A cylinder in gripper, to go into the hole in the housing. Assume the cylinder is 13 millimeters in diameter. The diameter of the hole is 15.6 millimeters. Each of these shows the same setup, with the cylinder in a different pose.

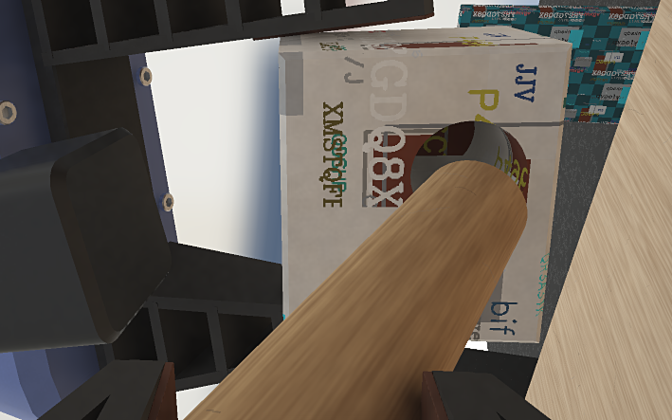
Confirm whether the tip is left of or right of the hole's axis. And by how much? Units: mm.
0.6 mm left

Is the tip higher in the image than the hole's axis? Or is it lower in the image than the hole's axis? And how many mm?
2.4 mm lower

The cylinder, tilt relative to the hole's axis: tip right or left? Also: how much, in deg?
29 degrees right

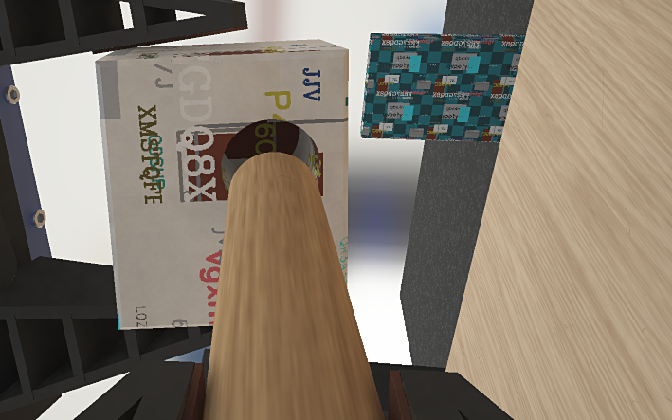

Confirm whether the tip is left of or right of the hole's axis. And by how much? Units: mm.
0.8 mm left

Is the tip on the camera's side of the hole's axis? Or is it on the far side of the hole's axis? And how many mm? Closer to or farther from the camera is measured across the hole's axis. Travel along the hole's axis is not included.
1.8 mm to the far side

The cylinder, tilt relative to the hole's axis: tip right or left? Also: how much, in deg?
5 degrees right

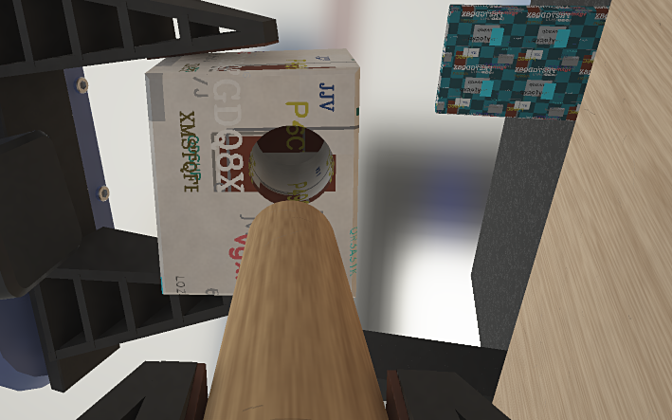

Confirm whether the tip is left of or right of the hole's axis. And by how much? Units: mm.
0.2 mm left

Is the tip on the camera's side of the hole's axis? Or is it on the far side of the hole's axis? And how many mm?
4.2 mm to the far side

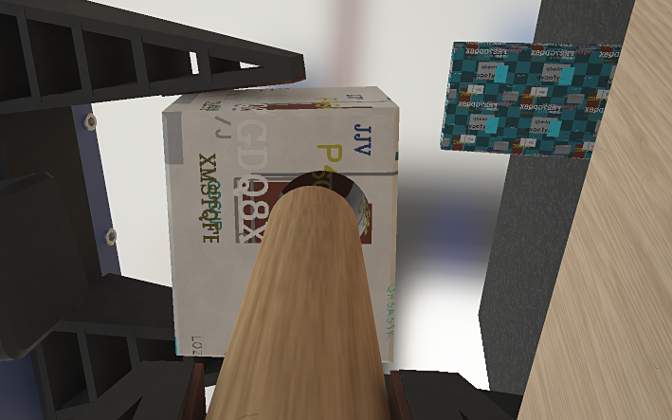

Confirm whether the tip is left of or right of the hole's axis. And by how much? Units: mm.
1.6 mm left

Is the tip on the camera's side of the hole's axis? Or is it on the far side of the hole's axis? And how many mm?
2.4 mm to the camera's side

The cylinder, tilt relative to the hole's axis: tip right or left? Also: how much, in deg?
3 degrees right

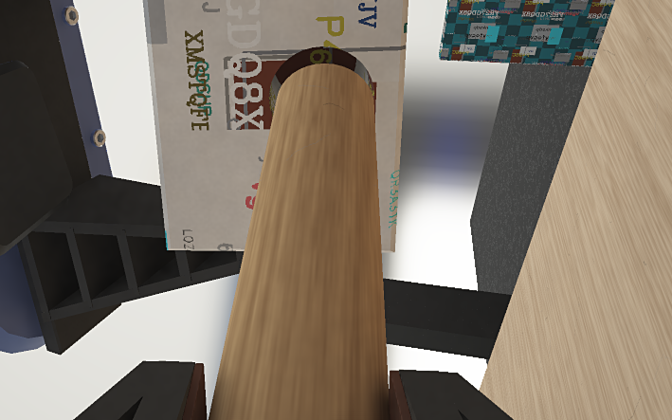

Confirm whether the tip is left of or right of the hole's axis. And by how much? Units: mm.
0.3 mm right

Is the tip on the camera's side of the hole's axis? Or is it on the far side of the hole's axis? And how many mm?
1.7 mm to the camera's side

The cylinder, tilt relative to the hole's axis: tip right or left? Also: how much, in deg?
8 degrees right

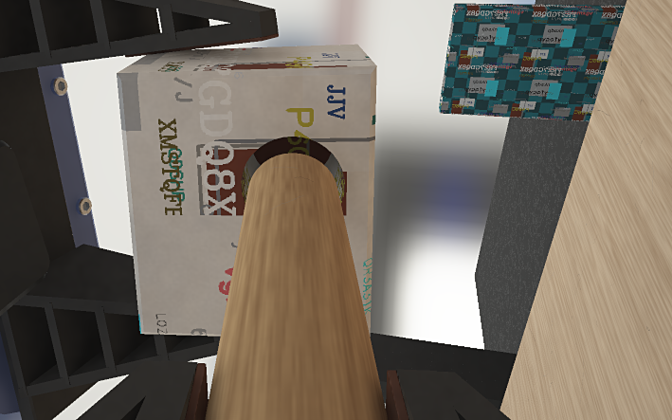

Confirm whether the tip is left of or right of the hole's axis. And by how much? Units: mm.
0.0 mm

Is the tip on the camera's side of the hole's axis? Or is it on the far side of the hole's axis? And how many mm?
0.0 mm

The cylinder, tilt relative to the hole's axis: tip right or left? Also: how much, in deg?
0 degrees

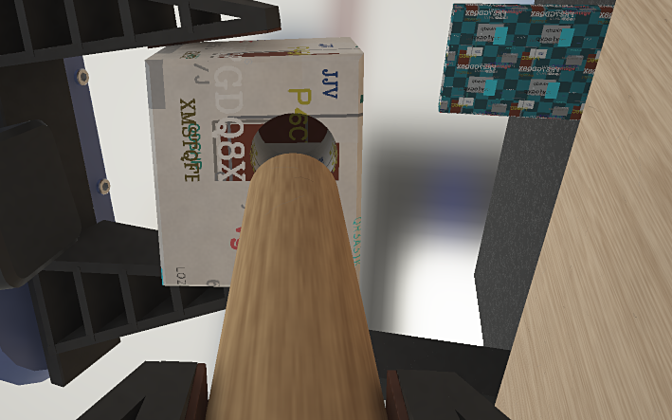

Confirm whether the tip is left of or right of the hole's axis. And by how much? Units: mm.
0.2 mm left

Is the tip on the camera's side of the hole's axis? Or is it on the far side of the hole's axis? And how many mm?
0.5 mm to the camera's side

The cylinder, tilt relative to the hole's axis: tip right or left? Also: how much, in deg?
0 degrees
